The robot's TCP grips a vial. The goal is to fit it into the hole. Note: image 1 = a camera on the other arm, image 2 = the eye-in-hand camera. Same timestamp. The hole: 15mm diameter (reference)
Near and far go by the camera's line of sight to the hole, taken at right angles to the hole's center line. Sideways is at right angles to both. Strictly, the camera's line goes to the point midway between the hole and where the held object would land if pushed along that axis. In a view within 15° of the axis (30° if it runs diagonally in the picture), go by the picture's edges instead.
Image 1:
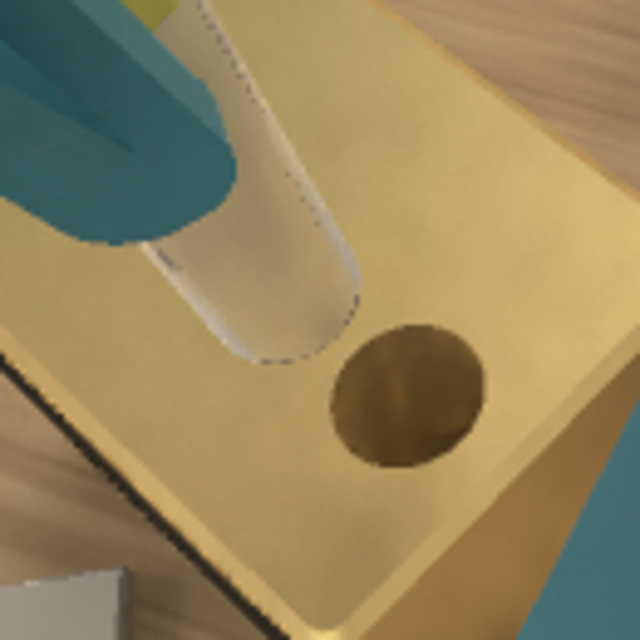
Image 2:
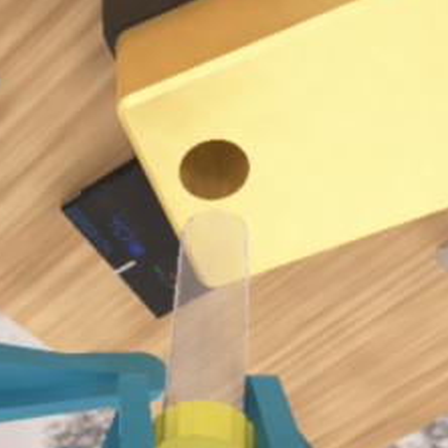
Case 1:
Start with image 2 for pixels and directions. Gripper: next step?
Tilt the vial's tail end 7 deg to the right, pivoting on its tip. Move the vial 1.8 mm to the right and 4.8 mm away from the viewer. Then push it straight in.

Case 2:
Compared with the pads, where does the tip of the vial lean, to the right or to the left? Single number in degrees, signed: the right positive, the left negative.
7

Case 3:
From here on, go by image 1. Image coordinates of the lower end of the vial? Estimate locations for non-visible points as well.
(287, 295)

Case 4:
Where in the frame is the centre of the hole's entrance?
(408, 394)

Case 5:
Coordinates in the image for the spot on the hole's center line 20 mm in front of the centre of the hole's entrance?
(355, 297)

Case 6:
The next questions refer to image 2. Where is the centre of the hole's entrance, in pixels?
(214, 170)

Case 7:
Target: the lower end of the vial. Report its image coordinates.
(215, 234)

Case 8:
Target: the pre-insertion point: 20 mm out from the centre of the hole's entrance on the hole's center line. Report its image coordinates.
(223, 226)

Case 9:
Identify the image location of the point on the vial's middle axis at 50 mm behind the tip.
(202, 435)

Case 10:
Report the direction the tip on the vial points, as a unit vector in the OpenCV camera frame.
[0.13, -0.65, 0.75]

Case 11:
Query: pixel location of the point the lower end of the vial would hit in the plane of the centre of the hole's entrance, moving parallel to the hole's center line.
(202, 152)

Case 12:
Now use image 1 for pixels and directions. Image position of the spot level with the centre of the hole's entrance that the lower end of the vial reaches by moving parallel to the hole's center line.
(374, 437)
